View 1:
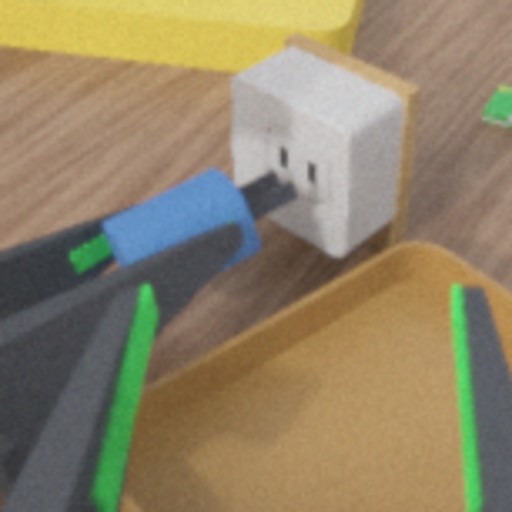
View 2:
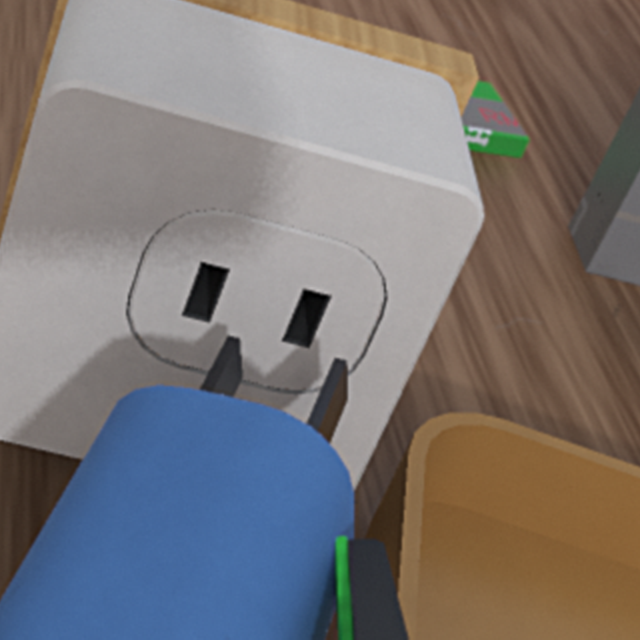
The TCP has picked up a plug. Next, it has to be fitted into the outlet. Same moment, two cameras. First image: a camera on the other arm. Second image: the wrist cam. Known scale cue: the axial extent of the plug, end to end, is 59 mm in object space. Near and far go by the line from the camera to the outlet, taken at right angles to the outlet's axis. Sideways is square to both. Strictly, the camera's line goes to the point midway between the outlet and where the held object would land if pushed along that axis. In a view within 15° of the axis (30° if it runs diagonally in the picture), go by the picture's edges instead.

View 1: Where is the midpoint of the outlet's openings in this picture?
(297, 164)

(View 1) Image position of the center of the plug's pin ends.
(286, 182)

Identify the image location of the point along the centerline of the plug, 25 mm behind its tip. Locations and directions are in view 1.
(219, 217)

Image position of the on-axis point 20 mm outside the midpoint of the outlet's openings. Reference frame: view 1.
(255, 191)

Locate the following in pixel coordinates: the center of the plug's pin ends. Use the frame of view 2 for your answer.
(288, 365)

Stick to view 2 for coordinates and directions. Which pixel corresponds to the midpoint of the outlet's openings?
(256, 305)

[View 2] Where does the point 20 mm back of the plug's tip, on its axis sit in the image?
(228, 495)

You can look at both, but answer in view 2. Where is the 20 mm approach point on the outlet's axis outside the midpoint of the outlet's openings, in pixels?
(255, 418)

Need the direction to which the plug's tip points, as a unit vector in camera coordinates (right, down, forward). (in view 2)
[0.33, -0.56, 0.76]

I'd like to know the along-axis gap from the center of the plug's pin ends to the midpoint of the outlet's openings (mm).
9.7

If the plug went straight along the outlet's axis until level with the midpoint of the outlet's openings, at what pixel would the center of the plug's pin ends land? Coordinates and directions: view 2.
(287, 313)

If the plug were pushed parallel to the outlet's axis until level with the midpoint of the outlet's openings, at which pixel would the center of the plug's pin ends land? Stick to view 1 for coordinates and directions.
(306, 169)

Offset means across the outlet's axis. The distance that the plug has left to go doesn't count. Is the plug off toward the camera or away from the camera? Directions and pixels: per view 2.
away from the camera

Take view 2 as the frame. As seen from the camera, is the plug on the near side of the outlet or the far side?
far

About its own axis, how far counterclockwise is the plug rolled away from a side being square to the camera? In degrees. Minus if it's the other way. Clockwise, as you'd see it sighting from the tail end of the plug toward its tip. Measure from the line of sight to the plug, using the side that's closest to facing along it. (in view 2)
19.5

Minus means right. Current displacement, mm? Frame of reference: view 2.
-3.8 mm

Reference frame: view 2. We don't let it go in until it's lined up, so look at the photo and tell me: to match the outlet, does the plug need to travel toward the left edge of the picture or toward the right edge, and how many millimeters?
Toward the left edge, 3.8 mm

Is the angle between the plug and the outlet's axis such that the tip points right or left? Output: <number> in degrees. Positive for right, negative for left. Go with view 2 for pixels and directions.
19.1

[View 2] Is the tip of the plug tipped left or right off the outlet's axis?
Right

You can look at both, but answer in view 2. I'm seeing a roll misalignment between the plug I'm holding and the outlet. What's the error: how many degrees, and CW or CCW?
19.4° CCW

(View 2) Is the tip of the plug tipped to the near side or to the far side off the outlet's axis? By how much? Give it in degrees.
5.3° to the near side

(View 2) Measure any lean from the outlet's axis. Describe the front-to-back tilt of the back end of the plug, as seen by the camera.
Leaning away from the camera

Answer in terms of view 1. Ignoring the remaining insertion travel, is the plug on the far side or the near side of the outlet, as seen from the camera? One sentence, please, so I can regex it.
It is on the near side.

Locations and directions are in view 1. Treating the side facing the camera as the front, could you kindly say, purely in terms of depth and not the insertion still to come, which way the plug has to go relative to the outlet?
Toward the back

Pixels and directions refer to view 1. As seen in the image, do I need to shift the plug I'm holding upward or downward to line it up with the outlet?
upward

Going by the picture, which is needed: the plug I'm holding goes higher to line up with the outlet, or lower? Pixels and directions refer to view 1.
higher
